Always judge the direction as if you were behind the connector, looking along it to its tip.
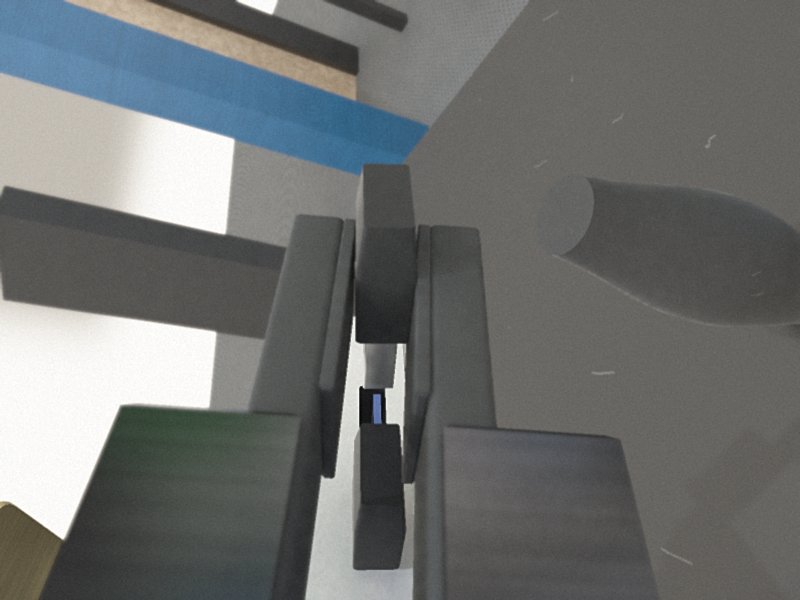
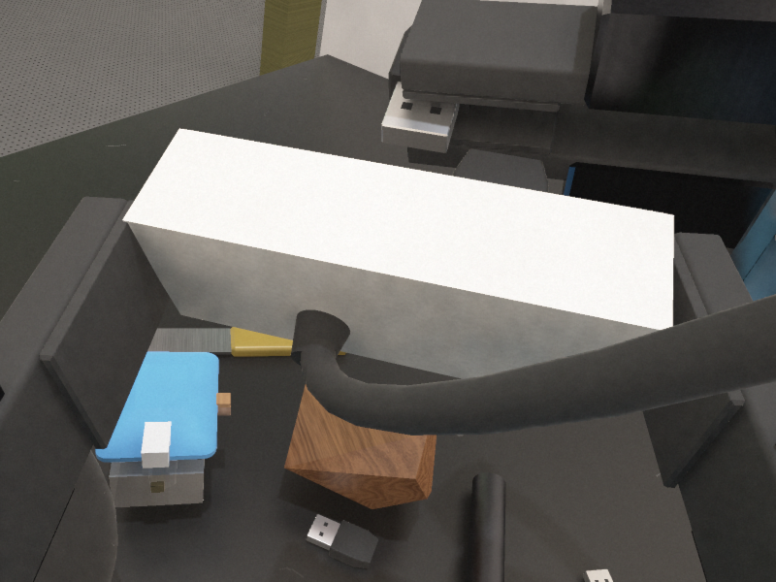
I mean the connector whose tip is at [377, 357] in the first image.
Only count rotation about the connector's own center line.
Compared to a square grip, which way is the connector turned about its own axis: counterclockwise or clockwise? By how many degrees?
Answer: 5° counterclockwise
